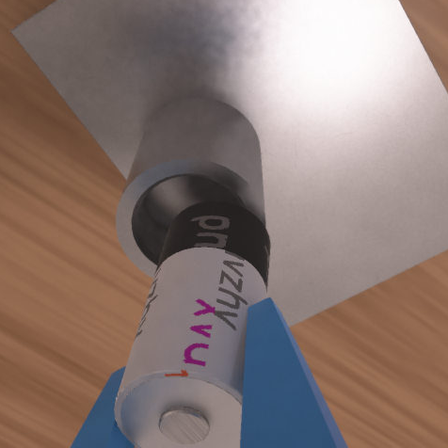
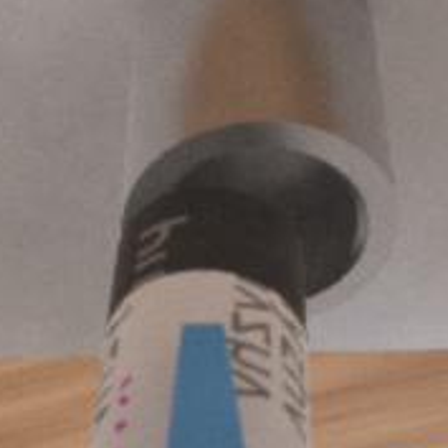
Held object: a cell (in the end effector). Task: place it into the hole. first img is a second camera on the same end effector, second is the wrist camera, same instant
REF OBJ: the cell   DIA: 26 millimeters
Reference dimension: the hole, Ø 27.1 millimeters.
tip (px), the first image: (218, 242)
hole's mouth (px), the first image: (190, 226)
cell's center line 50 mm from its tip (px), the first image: (184, 422)
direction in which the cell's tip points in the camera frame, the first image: [0.08, -0.45, 0.89]
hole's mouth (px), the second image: (259, 234)
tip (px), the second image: (210, 265)
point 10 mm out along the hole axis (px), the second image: (261, 288)
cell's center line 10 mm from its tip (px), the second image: (207, 312)
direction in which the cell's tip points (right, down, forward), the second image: [0.03, -0.74, 0.67]
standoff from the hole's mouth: 1.7 mm
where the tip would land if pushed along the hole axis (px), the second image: (210, 256)
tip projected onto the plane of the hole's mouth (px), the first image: (219, 238)
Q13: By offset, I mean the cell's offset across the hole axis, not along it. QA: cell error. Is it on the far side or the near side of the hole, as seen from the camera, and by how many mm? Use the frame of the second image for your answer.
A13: Far side, 4.0 mm
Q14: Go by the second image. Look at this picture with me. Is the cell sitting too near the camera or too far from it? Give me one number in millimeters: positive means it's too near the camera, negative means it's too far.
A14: -4.0 mm
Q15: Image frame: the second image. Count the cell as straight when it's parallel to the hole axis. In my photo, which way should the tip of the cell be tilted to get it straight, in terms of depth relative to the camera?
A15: Toward the camera
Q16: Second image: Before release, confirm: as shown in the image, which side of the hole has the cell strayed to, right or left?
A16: Left
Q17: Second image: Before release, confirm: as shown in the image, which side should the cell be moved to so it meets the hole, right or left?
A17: Right
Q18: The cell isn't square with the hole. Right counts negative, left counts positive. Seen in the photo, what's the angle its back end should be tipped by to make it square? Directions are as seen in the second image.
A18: -2°
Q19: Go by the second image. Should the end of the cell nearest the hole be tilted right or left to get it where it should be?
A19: left
